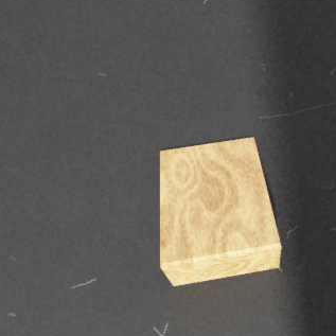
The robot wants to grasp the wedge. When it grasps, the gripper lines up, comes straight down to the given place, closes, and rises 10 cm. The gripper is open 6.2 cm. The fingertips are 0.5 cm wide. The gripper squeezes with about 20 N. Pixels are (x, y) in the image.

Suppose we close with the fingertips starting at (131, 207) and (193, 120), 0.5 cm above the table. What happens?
It slips out of the fingers as they lift.
